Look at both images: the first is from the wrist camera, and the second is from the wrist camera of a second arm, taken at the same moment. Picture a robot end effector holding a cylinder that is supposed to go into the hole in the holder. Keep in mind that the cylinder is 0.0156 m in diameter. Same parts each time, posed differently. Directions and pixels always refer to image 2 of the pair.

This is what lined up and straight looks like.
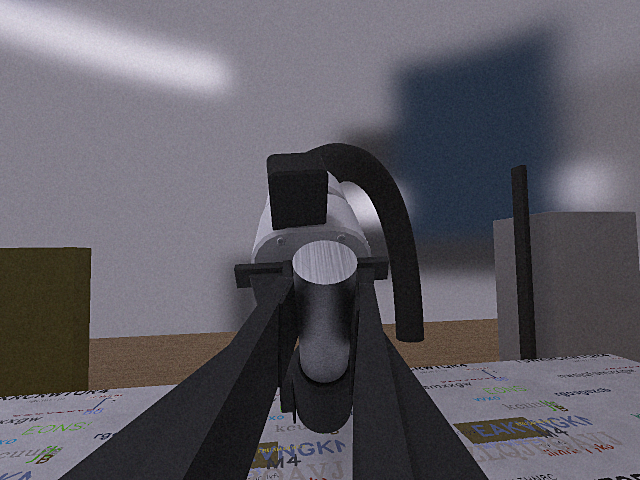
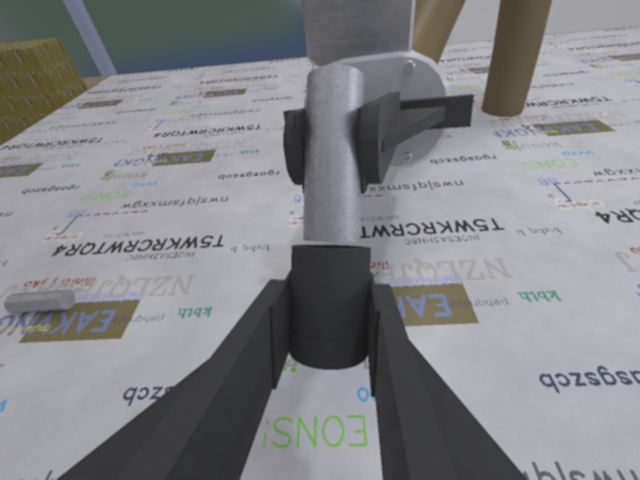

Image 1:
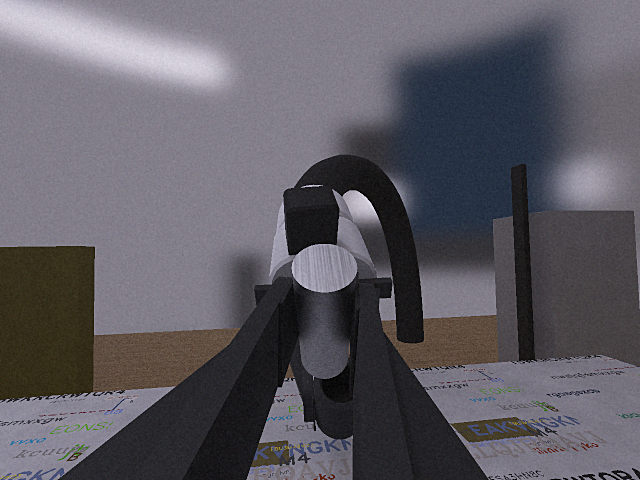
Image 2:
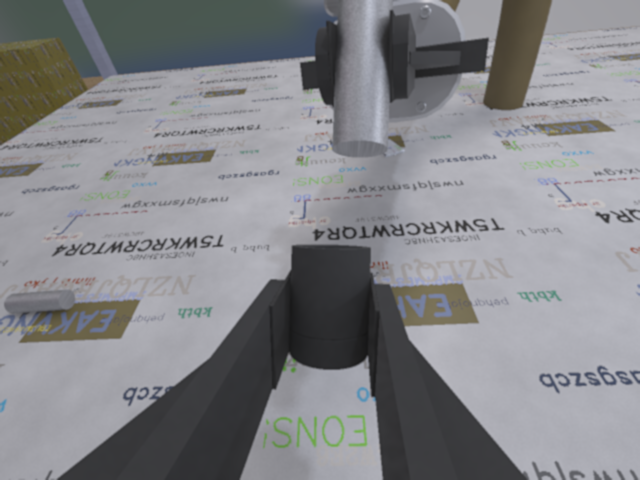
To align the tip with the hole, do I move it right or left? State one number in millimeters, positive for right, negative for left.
-7.1

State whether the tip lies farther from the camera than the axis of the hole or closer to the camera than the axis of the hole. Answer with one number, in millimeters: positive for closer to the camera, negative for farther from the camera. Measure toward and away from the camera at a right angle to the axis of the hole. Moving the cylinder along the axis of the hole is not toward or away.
-4.1

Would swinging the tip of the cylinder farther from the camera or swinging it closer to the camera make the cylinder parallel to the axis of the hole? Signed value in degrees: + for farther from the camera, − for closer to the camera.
3.4

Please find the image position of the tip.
(359, 149)

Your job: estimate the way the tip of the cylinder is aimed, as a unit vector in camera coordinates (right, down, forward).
[-0.04, 1.00, -0.02]

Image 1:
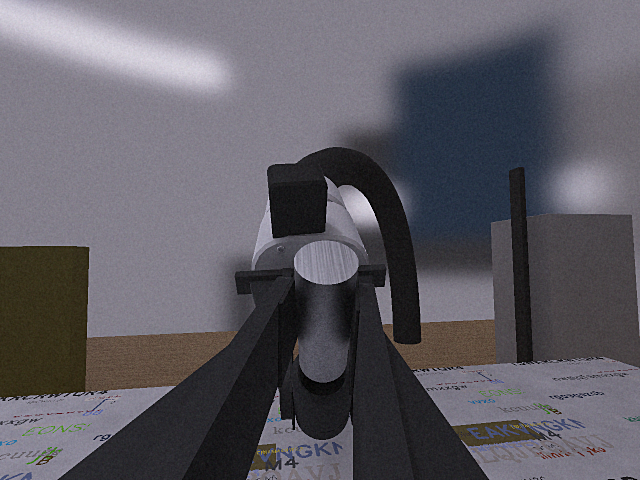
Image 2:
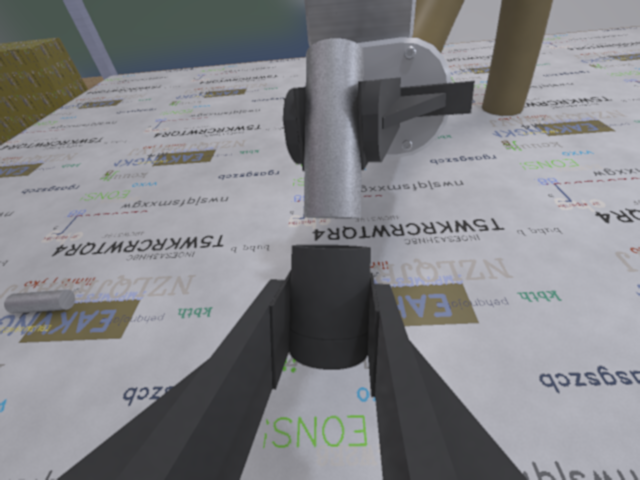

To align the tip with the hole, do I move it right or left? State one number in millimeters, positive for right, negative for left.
0.0

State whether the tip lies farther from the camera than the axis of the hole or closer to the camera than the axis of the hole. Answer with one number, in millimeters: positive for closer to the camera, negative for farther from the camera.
-0.1

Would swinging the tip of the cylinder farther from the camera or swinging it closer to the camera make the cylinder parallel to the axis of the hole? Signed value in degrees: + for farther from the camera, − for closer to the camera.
0.1

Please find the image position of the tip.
(332, 217)

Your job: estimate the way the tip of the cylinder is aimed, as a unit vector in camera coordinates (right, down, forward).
[-0.02, 1.00, 0.03]

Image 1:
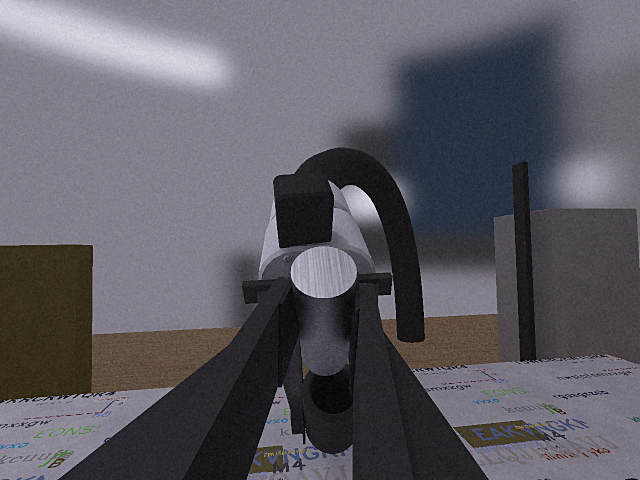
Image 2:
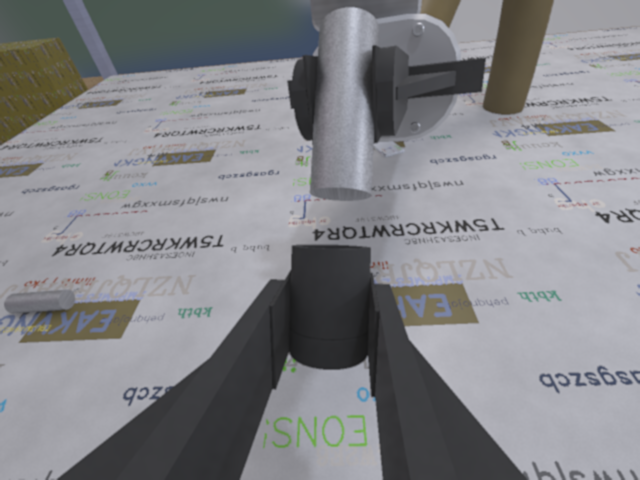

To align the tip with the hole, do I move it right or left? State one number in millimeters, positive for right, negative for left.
-2.0

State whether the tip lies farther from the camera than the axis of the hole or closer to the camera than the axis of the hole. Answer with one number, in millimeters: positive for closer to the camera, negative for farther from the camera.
6.2

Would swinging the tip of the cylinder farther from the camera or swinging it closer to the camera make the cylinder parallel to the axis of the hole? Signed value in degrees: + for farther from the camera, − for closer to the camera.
6.1

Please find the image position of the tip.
(340, 194)

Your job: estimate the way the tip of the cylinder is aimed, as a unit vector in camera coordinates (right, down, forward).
[-0.06, 1.00, -0.07]

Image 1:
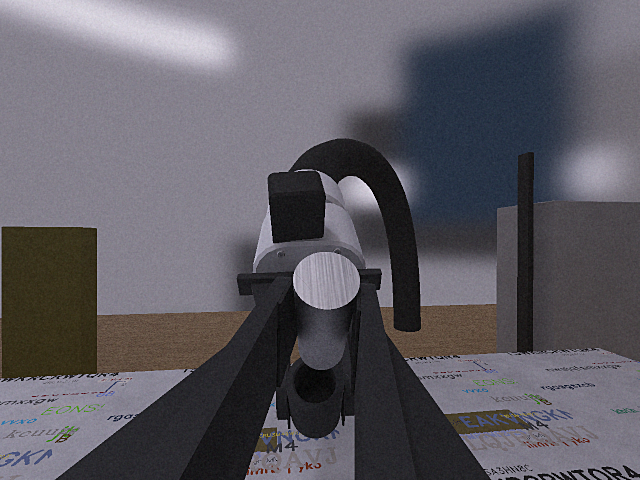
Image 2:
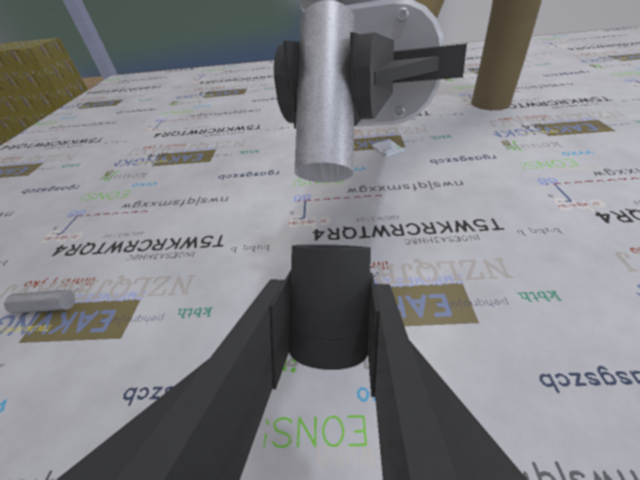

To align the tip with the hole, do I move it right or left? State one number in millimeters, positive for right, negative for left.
2.5

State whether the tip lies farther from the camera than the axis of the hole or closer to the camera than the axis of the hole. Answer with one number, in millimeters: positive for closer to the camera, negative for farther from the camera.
2.6

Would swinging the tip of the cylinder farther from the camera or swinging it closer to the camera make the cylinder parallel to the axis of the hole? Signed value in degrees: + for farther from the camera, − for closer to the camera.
9.5

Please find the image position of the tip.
(323, 173)

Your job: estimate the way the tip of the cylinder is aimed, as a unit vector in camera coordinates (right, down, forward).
[-0.03, 0.99, -0.13]

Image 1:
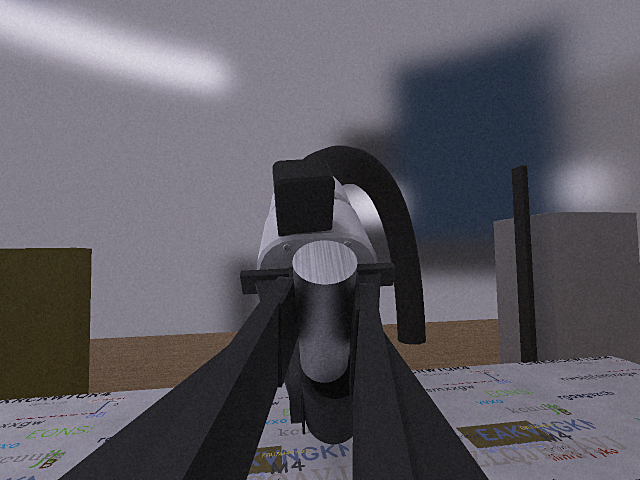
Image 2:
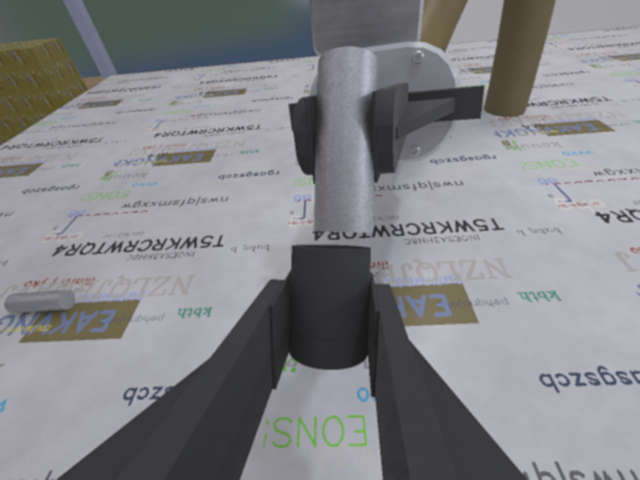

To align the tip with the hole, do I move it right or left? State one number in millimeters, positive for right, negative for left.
-3.1

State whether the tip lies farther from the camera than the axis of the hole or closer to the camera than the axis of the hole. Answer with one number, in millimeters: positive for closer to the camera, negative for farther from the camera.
2.9

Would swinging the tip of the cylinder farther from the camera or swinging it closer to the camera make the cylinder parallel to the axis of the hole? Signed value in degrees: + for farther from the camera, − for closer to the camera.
0.0

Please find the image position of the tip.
(342, 231)

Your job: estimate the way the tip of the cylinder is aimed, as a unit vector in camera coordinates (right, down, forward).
[-0.03, 1.00, 0.04]
